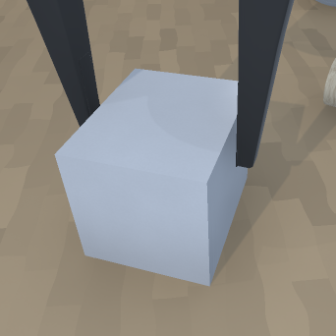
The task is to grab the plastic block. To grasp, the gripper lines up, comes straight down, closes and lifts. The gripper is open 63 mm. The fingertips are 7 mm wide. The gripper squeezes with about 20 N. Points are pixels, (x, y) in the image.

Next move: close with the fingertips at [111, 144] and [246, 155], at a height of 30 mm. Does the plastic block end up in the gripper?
Yes.
